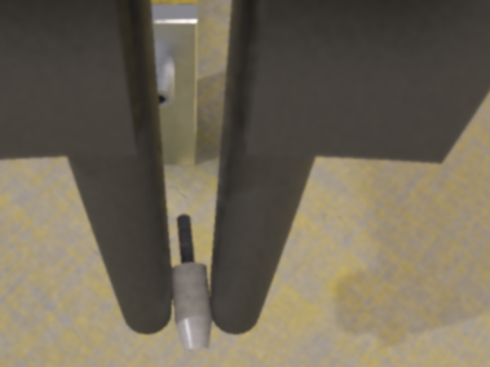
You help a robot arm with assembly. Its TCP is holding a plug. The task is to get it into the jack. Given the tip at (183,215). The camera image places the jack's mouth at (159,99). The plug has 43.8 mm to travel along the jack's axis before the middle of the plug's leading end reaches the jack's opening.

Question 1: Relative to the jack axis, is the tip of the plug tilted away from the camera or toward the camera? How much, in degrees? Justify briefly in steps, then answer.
If it were straight, the plug would be seen about 63° from end-on
It's seen about 67° from end-on
Its back end leans 67 - 63 = 4° away from the camera, so its tip points toward the camera
Answer: toward, 4 deg
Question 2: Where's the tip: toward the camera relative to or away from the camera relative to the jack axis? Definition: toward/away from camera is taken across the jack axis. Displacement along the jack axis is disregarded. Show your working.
Tip at (183,215), jack at (159,99)
Gap along the axis ≈ 43.8 mm
Pushed straight in, it lands at (184,82)
Its miss has a component of 17.4 px toward the camera
Scale that way ≈ 2.13 px/mm
Offset = 17.4 / 2.13 = 8.2 mm
Answer: toward
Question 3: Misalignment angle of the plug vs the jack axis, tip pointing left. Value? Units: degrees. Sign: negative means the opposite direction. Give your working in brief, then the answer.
Tip at (183,215)
30 mm back along its center line: (194,332)
If it were straight, that would be at (182,331)
The difference has a component of 12.3 px right
At about 4.26 px/mm, that's 12.3 / 4.26 = 2.9 mm
Its back end leans asin(2.9 / 30) = 6° that way, so its tip points left
Answer: 6
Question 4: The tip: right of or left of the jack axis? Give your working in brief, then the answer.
Tip at (183,215), jack at (159,99)
Gap along the axis ≈ 43.8 mm
Pushed straight in, it lands at (184,82)
Its miss has a component of 24.9 px right
Scale that way ≈ 3.43 px/mm
Offset = 24.9 / 3.43 = 7.3 mm
Answer: right
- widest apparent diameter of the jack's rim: 14 px
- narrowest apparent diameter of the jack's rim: 9 px
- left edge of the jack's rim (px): (151,99)
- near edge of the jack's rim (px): (159,95)
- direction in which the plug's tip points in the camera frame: [-0.09, -0.96, 0.25]
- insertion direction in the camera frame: [0.00, -0.95, 0.31]
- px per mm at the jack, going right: 3.4
